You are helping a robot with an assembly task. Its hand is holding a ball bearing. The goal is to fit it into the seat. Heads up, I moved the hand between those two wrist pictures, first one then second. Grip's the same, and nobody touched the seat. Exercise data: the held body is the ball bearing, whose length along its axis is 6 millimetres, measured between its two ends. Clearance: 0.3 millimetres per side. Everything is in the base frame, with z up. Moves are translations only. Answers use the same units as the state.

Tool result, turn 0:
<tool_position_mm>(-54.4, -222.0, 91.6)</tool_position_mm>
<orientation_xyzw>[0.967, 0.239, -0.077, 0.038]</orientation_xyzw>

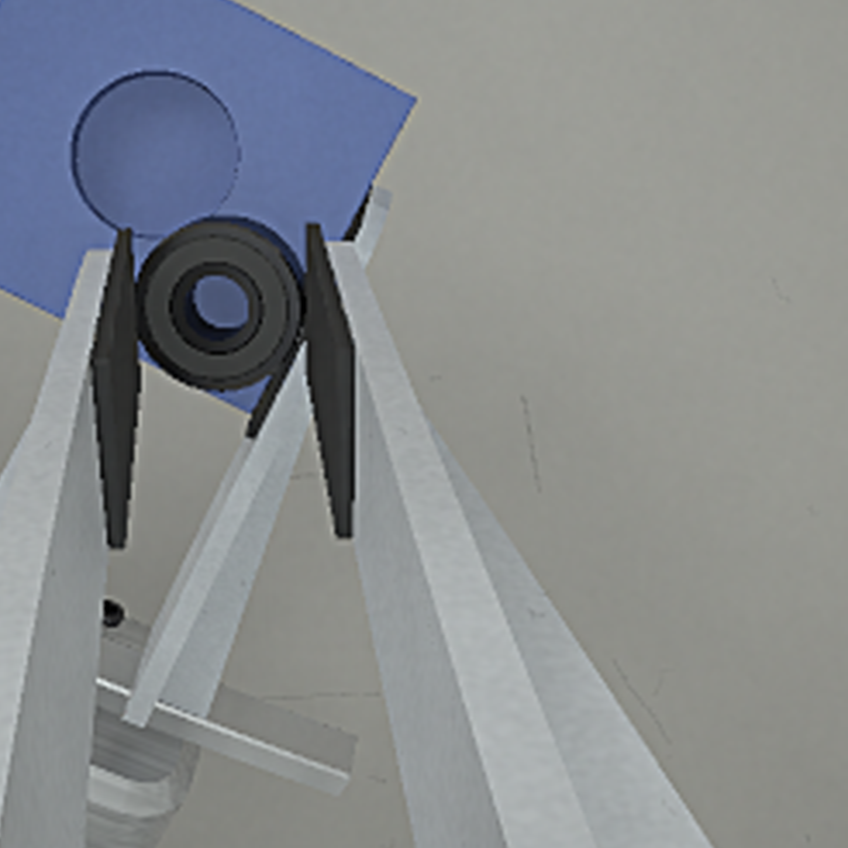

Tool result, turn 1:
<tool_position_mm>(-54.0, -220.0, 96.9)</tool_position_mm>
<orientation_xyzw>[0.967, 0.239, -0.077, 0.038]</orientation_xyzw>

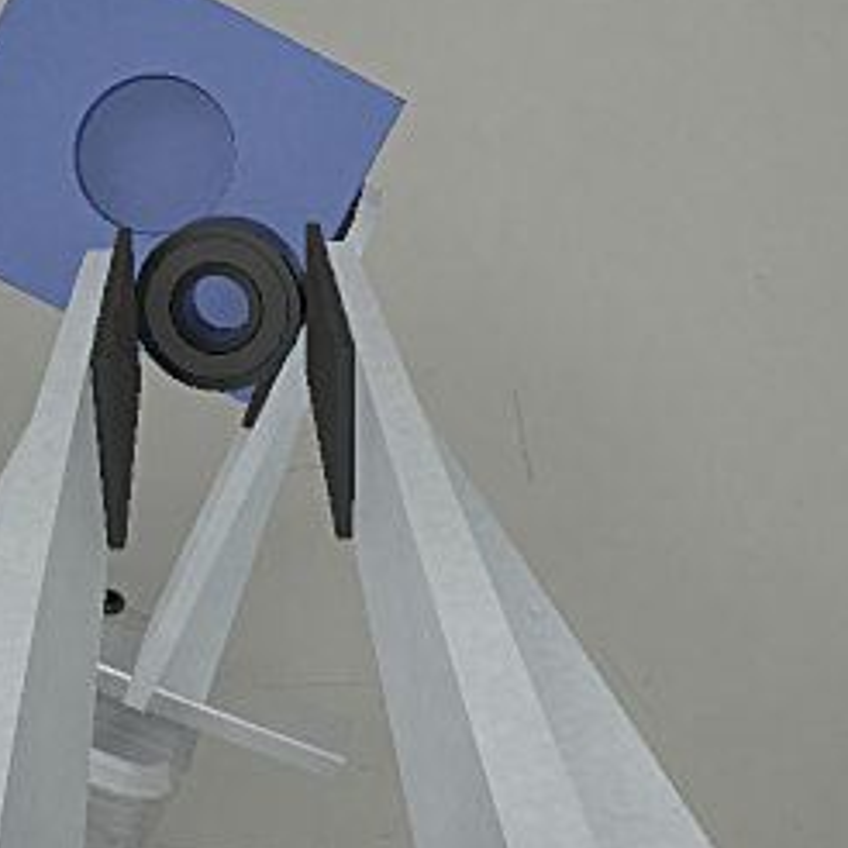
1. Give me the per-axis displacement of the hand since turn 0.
(0.4, 2.0, 5.3)
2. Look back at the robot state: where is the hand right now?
(-54.0, -220.0, 96.9)
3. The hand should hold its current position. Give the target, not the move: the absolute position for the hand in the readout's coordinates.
(-54.0, -220.0, 96.9)
